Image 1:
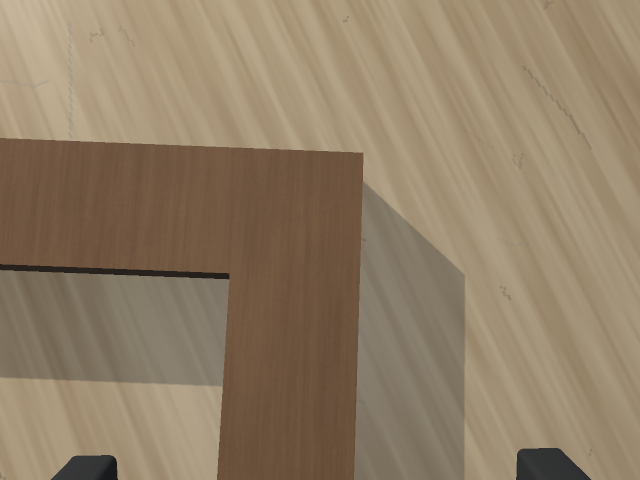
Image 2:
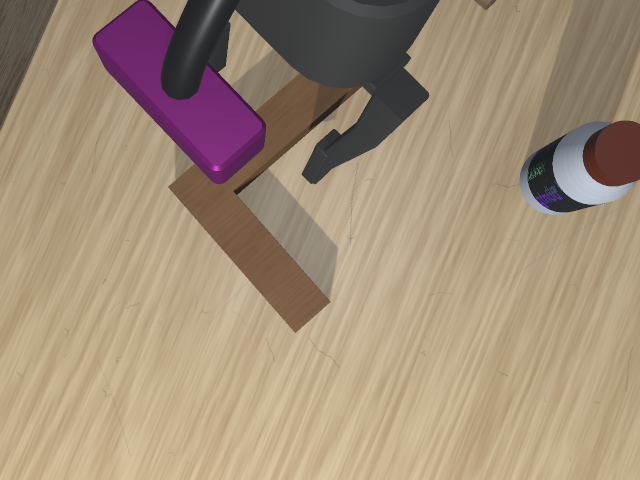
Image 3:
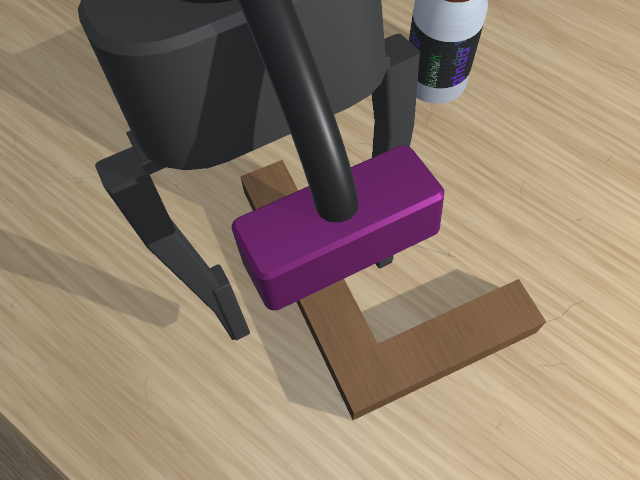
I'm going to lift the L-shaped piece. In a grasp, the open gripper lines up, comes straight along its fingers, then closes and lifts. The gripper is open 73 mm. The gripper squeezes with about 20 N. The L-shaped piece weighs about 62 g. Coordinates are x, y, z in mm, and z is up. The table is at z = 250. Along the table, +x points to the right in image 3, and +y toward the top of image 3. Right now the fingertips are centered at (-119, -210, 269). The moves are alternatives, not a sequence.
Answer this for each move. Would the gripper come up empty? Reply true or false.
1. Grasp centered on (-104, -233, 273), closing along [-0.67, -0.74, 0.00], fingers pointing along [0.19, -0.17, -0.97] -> true
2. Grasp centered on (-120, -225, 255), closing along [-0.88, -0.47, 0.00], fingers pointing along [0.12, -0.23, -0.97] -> false
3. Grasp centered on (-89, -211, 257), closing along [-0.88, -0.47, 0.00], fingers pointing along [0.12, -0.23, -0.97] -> false
